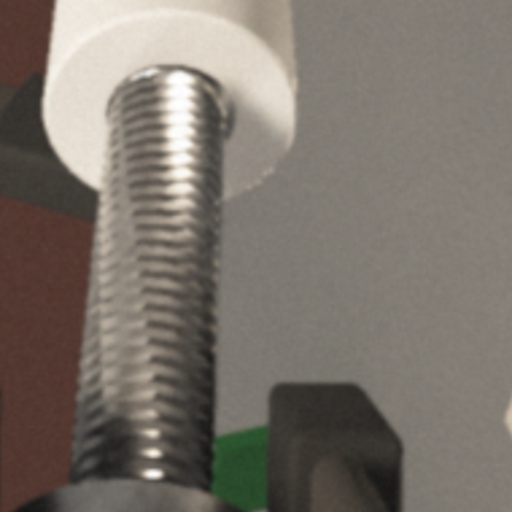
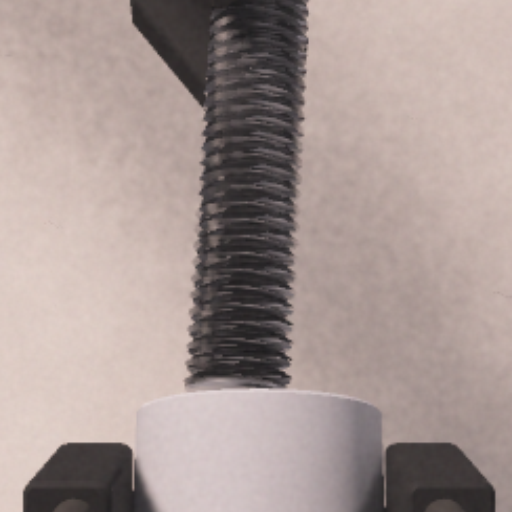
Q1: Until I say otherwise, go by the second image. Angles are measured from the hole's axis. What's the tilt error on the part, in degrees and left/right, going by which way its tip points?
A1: 3° left

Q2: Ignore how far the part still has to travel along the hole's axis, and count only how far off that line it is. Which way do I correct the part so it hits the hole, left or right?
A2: right

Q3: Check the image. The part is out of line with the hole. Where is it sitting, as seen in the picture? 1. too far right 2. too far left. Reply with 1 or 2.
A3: 2

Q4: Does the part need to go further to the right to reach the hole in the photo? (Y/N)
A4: Y

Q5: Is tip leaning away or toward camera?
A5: away

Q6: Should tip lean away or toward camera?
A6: toward
